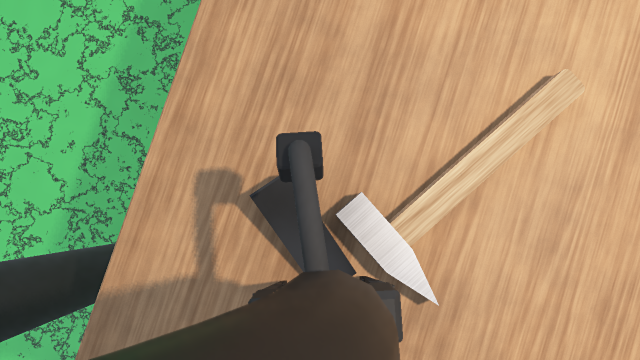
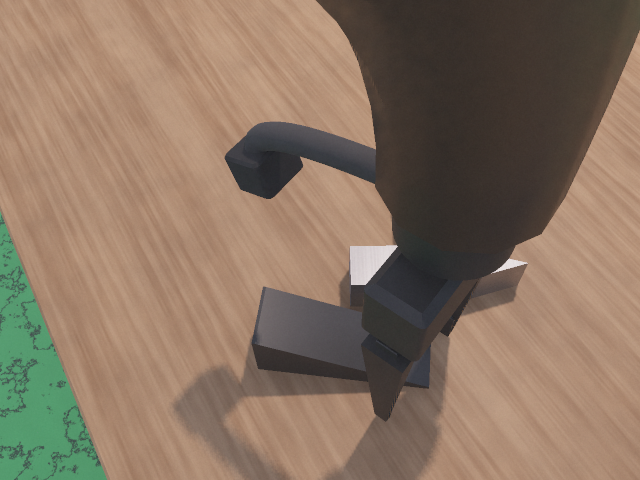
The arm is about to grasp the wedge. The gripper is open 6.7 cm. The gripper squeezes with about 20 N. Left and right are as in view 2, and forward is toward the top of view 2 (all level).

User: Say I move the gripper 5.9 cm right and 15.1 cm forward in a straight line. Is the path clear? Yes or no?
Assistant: No
